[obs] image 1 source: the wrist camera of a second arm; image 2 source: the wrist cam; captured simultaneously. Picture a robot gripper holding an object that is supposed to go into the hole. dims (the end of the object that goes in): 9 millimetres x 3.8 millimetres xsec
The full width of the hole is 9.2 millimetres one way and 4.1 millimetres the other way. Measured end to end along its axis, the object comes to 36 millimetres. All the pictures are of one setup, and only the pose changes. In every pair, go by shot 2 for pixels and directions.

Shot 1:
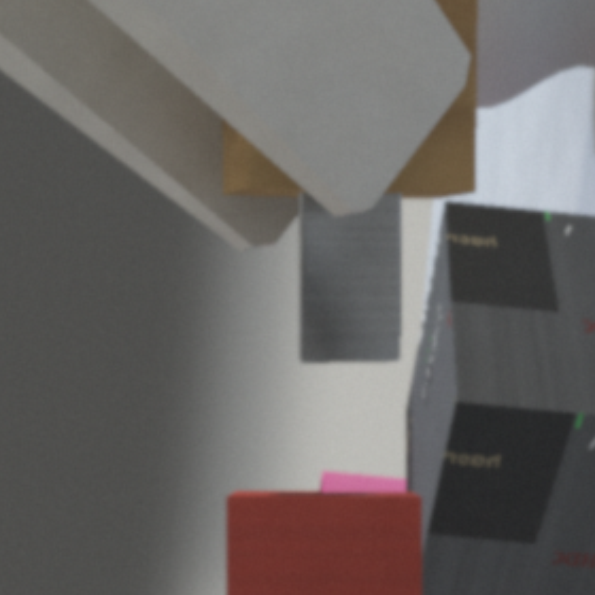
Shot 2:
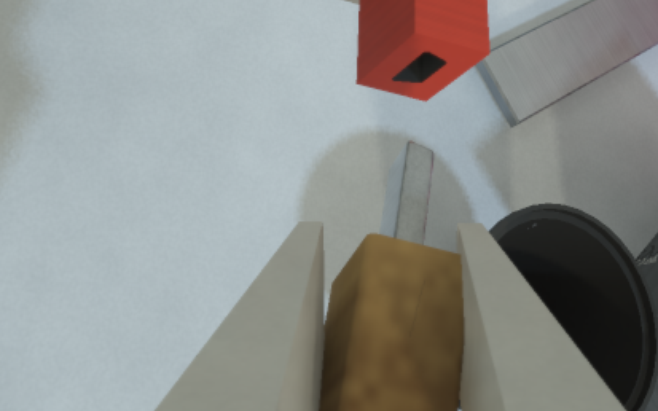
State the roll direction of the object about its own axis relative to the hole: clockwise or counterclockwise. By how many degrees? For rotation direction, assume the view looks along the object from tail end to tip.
13° counterclockwise

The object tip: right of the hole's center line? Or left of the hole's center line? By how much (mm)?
1 mm left

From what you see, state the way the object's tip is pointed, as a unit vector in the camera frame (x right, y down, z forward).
[0.16, -0.78, 0.60]

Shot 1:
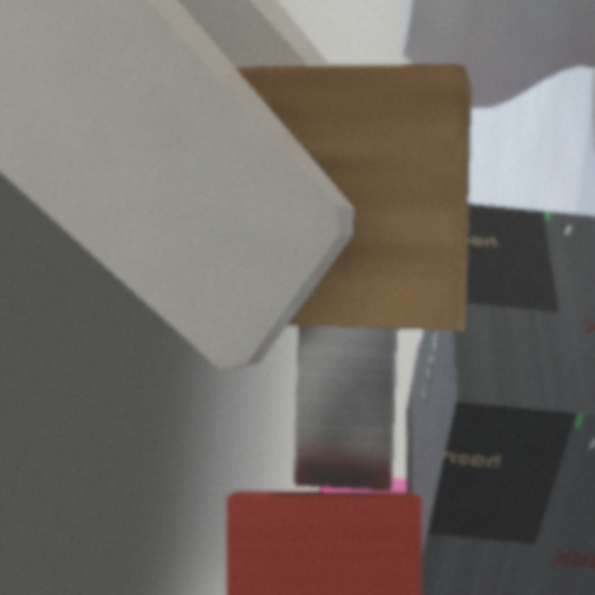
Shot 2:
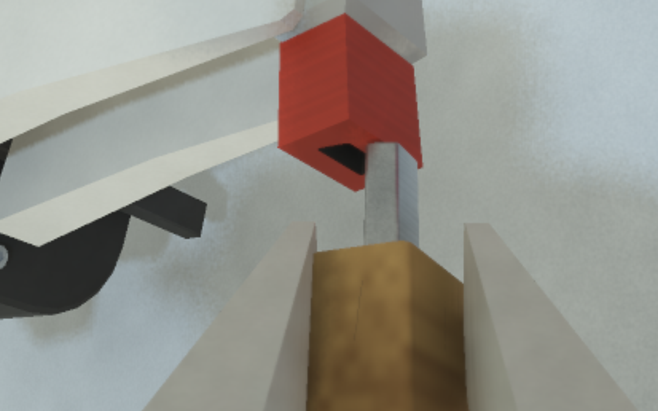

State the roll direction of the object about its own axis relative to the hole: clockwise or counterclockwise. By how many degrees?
11° clockwise

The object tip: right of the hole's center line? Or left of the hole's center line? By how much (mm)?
5 mm right

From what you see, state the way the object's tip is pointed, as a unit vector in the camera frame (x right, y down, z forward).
[0.02, -0.82, 0.58]

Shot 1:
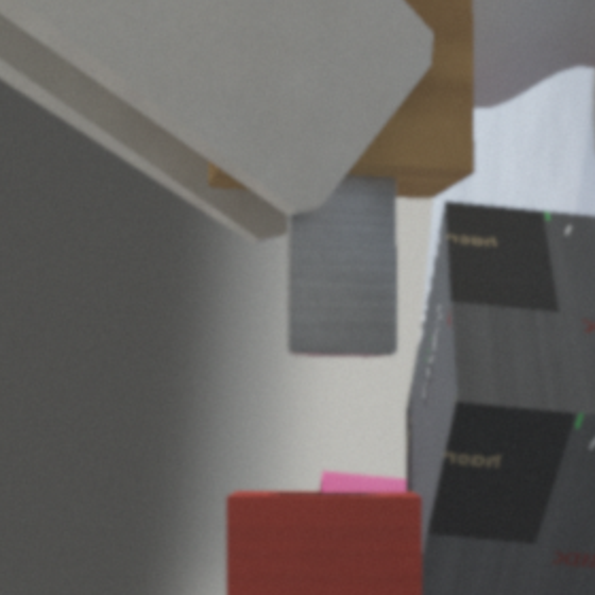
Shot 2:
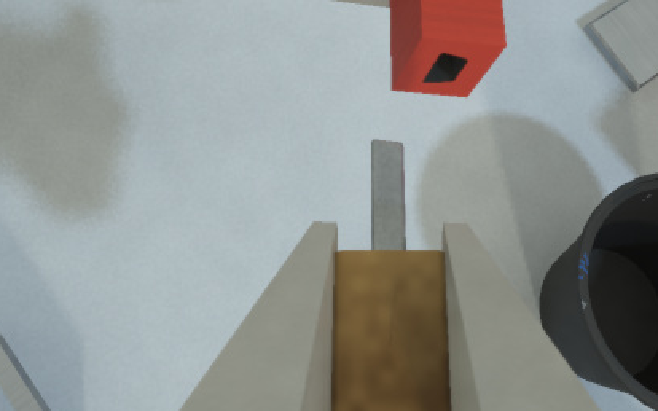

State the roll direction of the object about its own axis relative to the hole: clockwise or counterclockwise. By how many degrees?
14° counterclockwise

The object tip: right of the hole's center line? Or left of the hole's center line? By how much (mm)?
8 mm left

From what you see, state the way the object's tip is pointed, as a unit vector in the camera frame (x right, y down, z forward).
[0.00, -0.85, 0.53]

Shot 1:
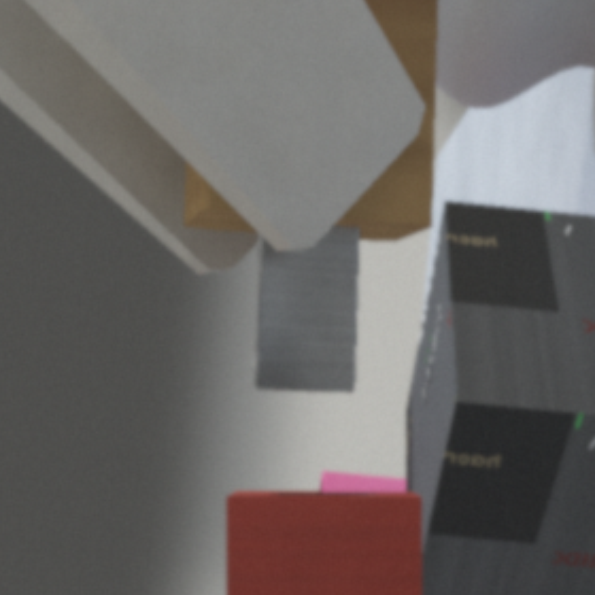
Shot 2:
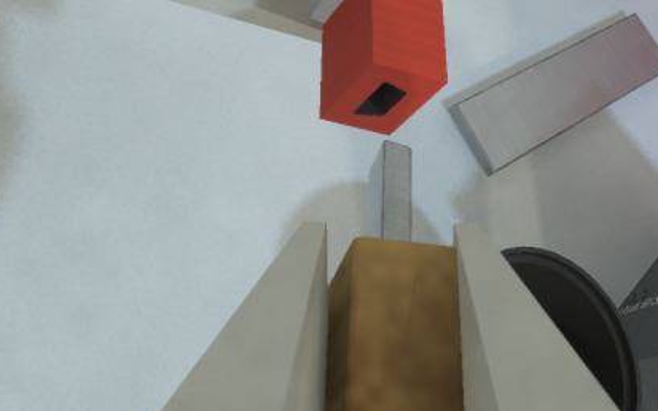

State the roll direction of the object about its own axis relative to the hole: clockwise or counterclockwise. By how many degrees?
15° counterclockwise

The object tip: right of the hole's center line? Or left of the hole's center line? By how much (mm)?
1 mm right

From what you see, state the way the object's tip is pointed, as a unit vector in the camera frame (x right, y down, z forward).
[0.04, -0.79, 0.61]

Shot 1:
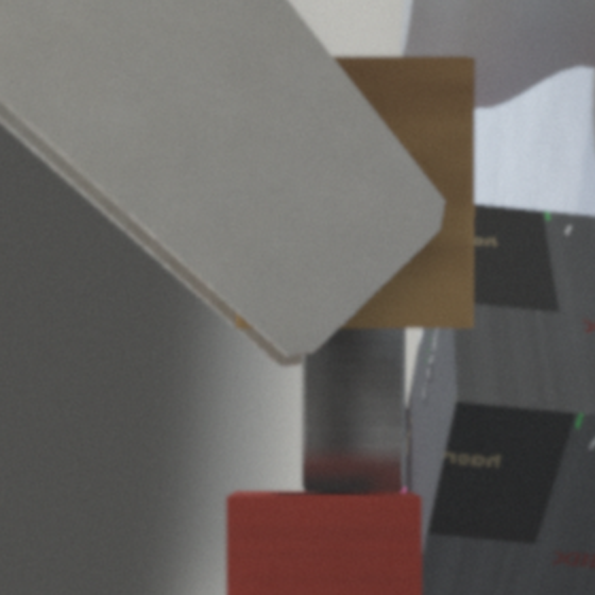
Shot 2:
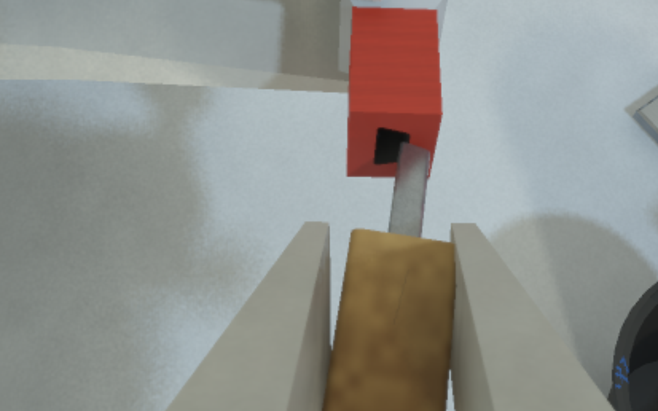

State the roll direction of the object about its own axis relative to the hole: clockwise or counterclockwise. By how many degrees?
0°

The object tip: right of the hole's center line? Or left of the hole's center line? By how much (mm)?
3 mm right

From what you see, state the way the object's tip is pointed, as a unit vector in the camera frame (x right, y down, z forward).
[0.15, -0.75, 0.65]

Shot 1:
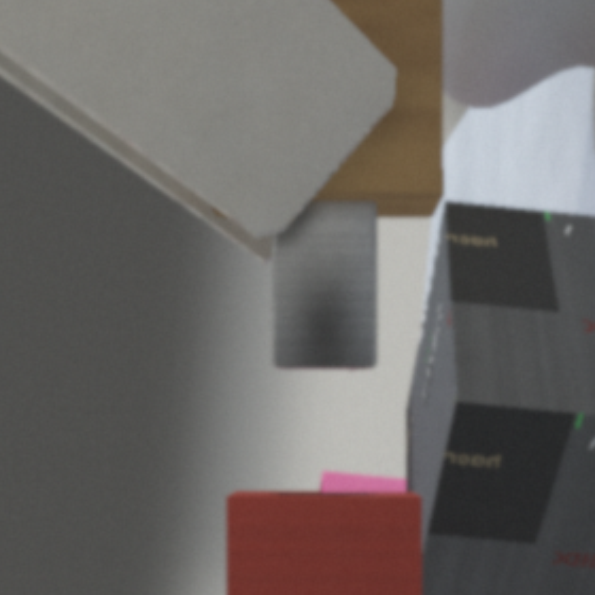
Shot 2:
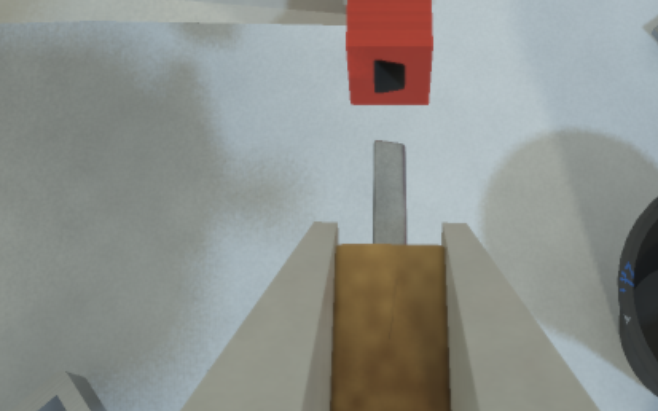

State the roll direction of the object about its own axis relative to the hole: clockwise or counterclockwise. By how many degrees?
0°

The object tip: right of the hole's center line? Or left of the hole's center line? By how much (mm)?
0 mm

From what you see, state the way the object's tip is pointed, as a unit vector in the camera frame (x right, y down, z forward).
[0.02, -0.82, 0.58]
